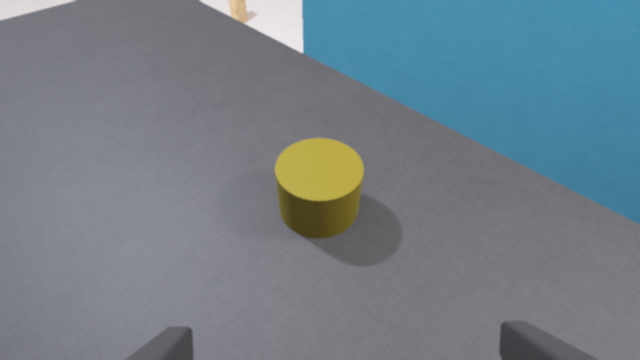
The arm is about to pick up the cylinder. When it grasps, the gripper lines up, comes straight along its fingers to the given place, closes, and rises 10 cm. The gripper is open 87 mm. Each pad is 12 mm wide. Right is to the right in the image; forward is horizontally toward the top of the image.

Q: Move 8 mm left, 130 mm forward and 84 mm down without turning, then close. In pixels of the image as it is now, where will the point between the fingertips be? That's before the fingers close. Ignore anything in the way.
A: (318, 191)

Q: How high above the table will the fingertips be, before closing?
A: 33 mm

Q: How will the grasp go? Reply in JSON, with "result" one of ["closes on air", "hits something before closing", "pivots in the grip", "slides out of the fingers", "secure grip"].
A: {"result": "secure grip"}

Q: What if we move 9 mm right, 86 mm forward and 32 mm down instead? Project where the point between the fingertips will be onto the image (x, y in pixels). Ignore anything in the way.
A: (353, 189)

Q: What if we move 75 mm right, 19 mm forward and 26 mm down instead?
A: (541, 315)

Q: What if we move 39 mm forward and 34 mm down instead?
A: (337, 273)

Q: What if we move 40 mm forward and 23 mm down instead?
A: (339, 260)

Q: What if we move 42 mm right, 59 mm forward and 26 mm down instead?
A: (430, 226)

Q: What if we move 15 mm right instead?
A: (400, 341)
